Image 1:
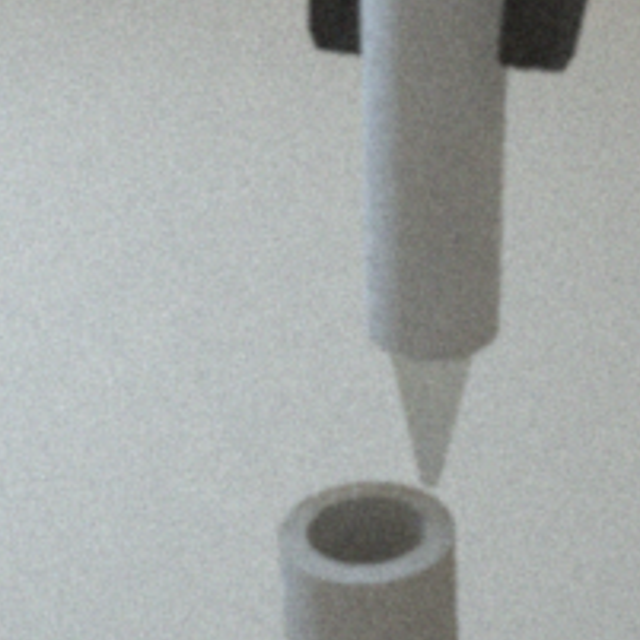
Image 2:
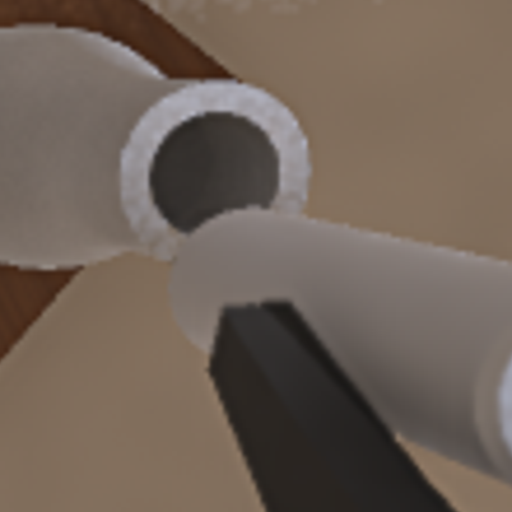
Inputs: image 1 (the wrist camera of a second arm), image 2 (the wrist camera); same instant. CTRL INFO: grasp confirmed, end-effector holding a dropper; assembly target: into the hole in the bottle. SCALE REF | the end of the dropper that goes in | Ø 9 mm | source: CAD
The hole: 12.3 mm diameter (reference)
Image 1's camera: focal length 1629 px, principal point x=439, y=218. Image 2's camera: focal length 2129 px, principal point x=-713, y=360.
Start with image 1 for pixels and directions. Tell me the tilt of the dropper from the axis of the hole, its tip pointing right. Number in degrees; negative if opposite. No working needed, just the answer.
-2.2

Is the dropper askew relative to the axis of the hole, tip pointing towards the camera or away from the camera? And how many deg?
Away, 1.0°

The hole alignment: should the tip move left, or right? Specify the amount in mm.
Left, 6.7 mm

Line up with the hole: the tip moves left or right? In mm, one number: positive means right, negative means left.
-6.7

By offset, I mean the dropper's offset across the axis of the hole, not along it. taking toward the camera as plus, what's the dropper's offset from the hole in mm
-5.7 mm

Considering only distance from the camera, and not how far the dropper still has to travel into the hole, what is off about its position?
It is too far from the camera

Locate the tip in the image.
x=430, y=483

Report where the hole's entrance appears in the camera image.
x=366, y=529

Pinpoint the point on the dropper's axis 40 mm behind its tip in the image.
x=434, y=126

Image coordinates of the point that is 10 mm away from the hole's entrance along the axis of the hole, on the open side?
x=362, y=445

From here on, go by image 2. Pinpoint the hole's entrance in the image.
x=214, y=175

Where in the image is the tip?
x=180, y=262

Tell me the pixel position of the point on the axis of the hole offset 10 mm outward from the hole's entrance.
x=256, y=182

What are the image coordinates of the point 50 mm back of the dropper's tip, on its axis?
x=399, y=334

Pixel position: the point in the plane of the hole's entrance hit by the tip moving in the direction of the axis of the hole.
x=175, y=261

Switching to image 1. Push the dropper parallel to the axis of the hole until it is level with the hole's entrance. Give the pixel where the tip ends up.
x=430, y=495

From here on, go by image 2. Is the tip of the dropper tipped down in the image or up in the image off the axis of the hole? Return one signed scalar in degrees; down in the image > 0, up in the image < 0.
-0.7

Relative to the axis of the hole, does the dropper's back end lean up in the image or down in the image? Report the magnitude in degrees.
Down, 0.7°
